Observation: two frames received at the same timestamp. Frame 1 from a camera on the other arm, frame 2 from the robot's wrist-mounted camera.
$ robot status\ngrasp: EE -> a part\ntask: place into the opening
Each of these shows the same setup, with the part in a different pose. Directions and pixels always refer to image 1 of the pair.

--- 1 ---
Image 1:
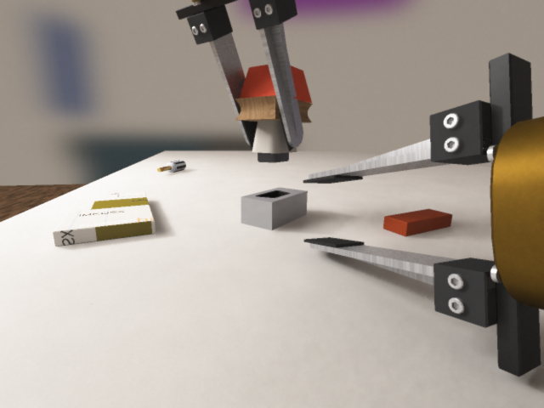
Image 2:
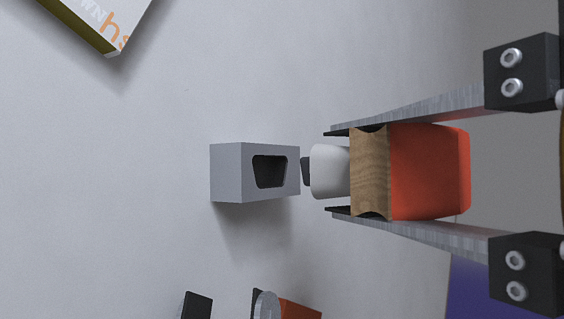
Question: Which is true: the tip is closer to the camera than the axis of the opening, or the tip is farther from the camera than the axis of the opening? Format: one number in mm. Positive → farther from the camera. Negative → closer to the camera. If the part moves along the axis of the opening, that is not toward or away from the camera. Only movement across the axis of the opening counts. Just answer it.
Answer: 0.0
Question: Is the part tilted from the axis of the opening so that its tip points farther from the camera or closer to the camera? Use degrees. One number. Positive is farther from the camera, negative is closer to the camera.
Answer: 0
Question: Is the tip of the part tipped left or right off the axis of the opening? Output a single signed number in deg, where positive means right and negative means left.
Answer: 0
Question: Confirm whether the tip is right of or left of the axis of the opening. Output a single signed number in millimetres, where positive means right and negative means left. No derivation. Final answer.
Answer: 0.0

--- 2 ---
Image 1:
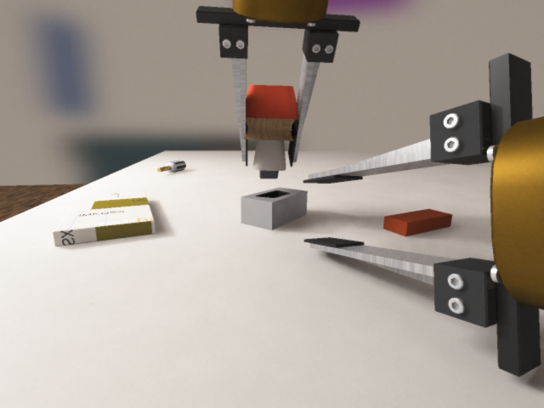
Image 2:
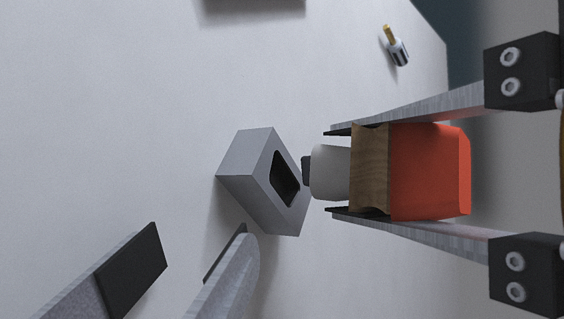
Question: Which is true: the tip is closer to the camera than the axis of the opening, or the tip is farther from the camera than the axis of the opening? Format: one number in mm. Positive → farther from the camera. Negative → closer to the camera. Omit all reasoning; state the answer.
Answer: +5.3
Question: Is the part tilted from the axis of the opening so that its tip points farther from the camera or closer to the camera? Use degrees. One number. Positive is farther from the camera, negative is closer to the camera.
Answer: +3
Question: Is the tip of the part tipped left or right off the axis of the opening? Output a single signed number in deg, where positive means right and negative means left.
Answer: -1
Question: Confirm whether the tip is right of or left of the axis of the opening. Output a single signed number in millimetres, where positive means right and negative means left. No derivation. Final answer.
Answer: -4.4
